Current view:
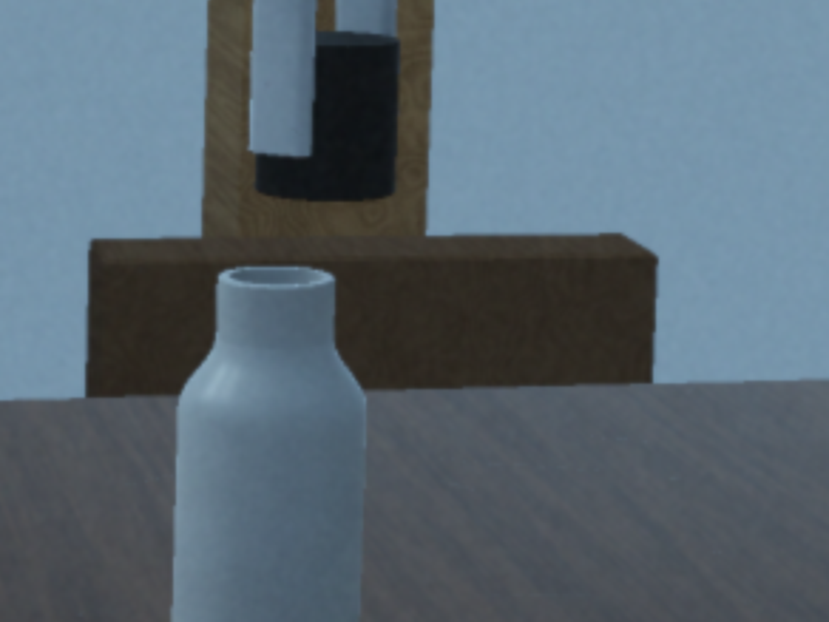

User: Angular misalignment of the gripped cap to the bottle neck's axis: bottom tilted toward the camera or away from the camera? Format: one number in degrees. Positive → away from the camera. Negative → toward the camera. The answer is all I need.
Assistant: 0
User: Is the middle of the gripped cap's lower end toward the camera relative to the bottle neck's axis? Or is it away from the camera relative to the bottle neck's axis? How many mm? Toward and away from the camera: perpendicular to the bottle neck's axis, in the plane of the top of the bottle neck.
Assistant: Can't tell exactly from this view: somewhere between 7.0 mm away and 18.0 mm away. I'd look again from closer, or from another side.
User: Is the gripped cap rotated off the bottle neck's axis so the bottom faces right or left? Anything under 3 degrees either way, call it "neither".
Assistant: neither
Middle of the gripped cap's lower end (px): (325, 191)
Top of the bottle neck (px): (277, 276)
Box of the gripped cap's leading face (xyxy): [254, 180, 395, 202]
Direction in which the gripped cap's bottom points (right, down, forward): [-0.05, 0.99, 0.10]
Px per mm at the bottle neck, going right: 6.2
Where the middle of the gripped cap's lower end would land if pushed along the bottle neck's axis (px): (322, 263)
